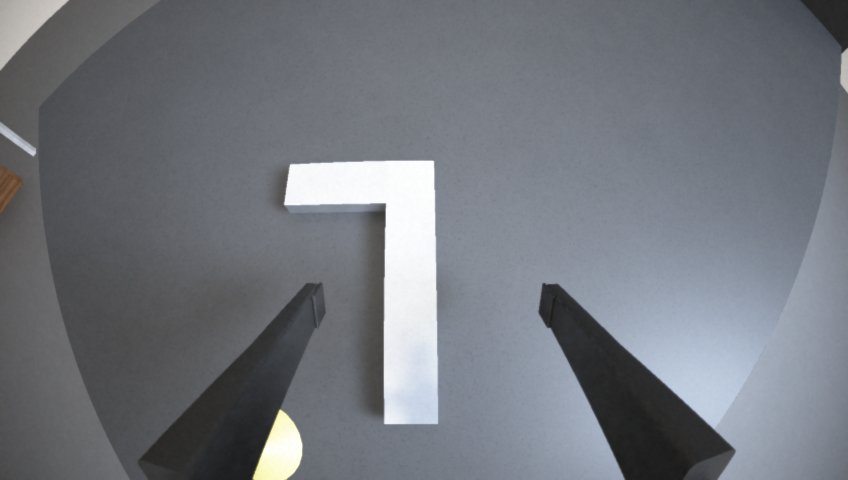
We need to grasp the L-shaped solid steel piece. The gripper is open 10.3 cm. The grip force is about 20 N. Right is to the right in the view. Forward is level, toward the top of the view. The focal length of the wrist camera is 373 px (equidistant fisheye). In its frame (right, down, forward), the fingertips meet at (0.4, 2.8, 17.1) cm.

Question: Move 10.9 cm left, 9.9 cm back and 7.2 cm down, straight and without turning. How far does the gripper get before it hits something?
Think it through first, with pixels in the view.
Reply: Path of the gripper's tip: (433, 299) to (268, 452)
Height above the table: 5.2 cm to -2.0 cm
After 7.7 cm, a finger hits the L-shaped solid steel piece at (433, 403).
Answer: About 7.7 cm

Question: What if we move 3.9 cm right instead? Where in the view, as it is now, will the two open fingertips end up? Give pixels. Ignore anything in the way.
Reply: (405, 299) and (609, 294)

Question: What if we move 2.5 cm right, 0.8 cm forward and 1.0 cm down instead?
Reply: (379, 286) and (577, 285)

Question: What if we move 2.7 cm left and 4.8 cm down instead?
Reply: (301, 308) and (471, 311)

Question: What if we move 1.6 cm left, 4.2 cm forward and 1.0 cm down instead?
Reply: (306, 221) and (499, 222)

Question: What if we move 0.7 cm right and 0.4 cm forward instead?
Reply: (339, 290) and (553, 289)

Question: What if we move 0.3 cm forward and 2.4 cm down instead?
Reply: (335, 298) and (526, 298)
